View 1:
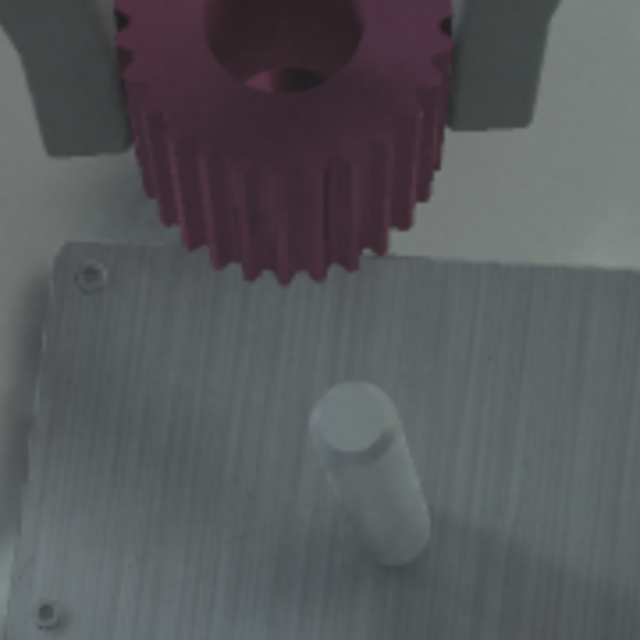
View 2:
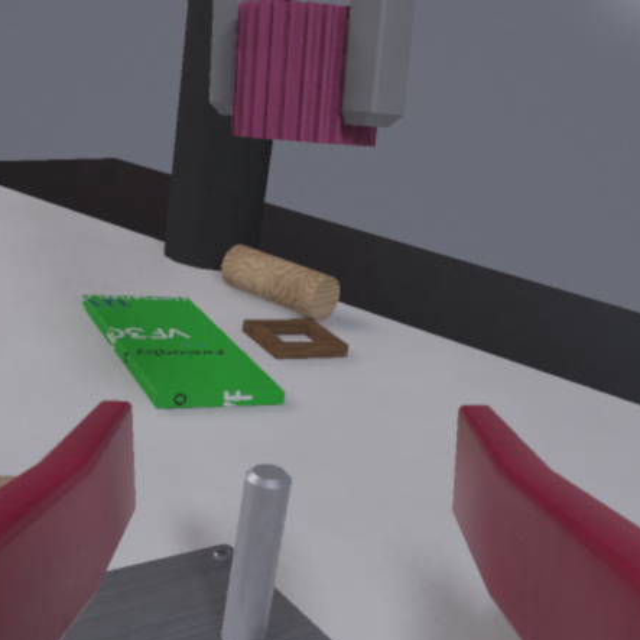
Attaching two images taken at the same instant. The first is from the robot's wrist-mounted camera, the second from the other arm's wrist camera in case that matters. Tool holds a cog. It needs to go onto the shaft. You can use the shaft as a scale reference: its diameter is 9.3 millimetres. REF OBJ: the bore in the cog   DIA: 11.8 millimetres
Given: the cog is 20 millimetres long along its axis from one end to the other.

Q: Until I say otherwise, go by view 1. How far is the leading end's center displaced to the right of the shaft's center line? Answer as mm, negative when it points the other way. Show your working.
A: Leading end at [289, 137], shaft at [352, 420]
Gap along the axis ≈ 62.7 mm
Pushed straight on, it lands at [376, 400]
Its miss has a component of 29.0 px to the right
Scale that way ≈ 9.67 px/mm
Offset = 29.0 / 9.67 = 3.0 mm
Answer: 3.0
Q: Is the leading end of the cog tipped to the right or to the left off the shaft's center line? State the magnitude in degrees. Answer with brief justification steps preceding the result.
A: Leading end at [289, 137]
20 mm back along its center line: [284, 16]
If it were straight, that would be at [248, 16]
The difference has a component of 33.2 px to the right
At about 14.08 px/mm, that's 33.2 / 14.08 = 2.4 mm
Its top leans asin(2.4 / 20) = 7° that way, so its leading end points to the left
Answer: Left, 7°
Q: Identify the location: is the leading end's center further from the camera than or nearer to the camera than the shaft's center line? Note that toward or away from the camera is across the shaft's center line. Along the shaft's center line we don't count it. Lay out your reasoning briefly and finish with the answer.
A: View 1: leading end at [289, 137], shaft at [352, 420]
View 2: leading end at [303, 140], shaft at [269, 471]
Let g be the gap along the axis, d the offset away from view 1's camera, and s the offset to the right in view 1
s ≈ 3.0 mm
In view 1 it looks 22.4 mm out along the axis: 0.34 g + 0.94 d - 0.02 s = 22.4
In view 2 it looks 56.4 mm out along the axis: 0.9 g - 0.4 d + 0.2 s = 56.4
Solving: g = 62.6 mm, d = 1.3 mm
Answer: Further
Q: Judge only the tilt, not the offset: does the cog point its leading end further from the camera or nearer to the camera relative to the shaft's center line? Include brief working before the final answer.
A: If it were straight, the cog would be seen about 26° from end-on
It's seen about 24° from end-on
Its top leans 26 - 24 = 2° nearer to the camera, so its leading end points further from the camera
Answer: Further
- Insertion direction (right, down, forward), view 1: [0.16, 0.13, 0.98]
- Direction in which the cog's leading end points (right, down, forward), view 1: [0.03, 0.12, 0.99]
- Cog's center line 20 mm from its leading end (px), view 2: [312, 13]
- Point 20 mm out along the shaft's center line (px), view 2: [284, 377]
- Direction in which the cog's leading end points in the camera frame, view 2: [-0.08, 0.95, 0.30]
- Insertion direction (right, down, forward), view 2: [-0.16, 0.91, 0.39]
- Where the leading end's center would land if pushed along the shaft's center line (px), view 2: [253, 468]
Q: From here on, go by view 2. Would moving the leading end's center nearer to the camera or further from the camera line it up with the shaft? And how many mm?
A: Nearer, 0.4 mm
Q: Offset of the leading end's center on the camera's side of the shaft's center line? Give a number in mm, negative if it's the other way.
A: -0.4
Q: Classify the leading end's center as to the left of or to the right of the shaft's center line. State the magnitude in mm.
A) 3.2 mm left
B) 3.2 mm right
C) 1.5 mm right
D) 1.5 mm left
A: A
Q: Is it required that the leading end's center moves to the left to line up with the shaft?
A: No
